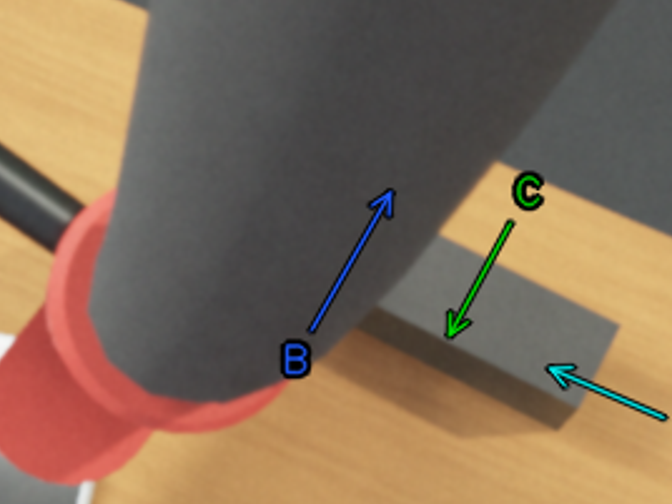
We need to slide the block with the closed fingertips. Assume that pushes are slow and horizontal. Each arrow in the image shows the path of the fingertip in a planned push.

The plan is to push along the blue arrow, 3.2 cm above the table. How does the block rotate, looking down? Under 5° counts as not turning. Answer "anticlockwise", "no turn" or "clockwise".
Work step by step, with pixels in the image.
The push goes from (311, 330) to (390, 193).
In the image, it goes mostly up.
The center of mass is at (467, 320). Projected to the push's height, it's at (468, 313).
The push's line passes left of the center of mass.
Pushing up, left of the center of mass, turns it clockwise.
Answer: clockwise
